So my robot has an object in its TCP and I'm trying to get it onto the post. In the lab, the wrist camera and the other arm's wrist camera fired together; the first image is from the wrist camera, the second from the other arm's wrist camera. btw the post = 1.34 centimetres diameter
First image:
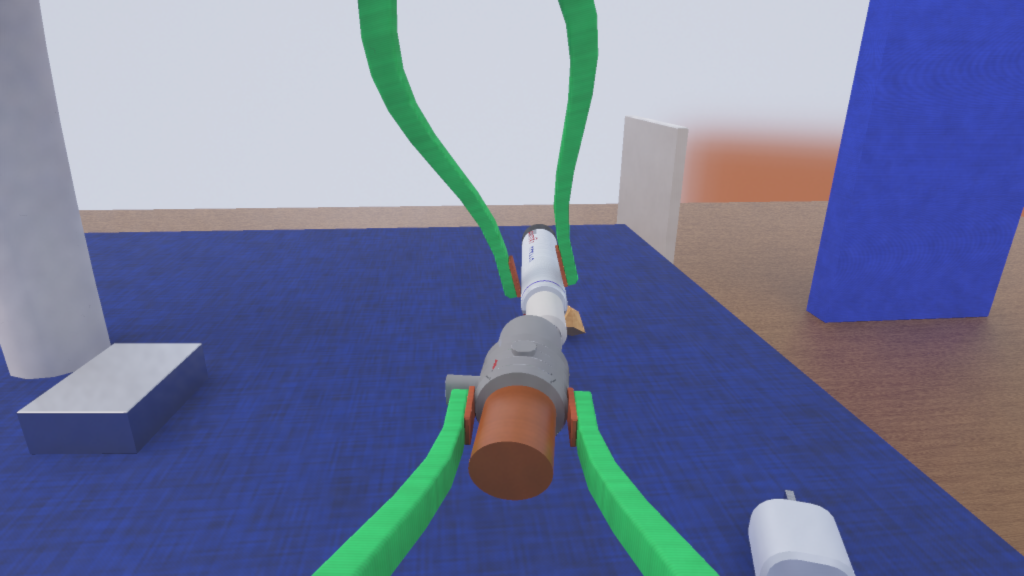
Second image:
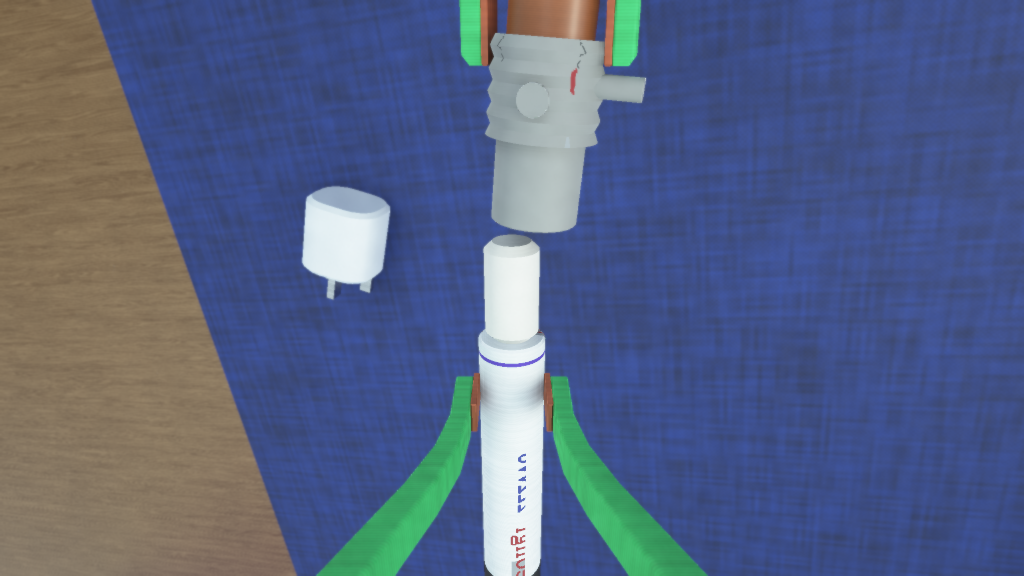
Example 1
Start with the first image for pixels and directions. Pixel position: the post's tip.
[546, 336]
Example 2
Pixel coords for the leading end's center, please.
[530, 343]
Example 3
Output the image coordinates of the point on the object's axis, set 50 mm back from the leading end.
[515, 438]
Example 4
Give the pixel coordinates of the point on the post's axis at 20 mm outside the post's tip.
[549, 366]
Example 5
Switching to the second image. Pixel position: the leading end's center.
[533, 219]
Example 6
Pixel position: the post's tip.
[511, 240]
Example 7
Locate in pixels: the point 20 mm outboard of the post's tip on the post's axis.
[511, 155]
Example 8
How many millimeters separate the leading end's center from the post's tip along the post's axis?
5.6 mm
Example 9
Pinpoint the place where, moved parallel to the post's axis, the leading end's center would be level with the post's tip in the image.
[533, 242]
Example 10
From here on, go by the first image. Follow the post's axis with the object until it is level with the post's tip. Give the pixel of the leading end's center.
[530, 335]
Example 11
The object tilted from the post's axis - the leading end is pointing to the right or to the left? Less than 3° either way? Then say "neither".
right
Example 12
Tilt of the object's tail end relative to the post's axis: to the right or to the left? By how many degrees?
left, 4°
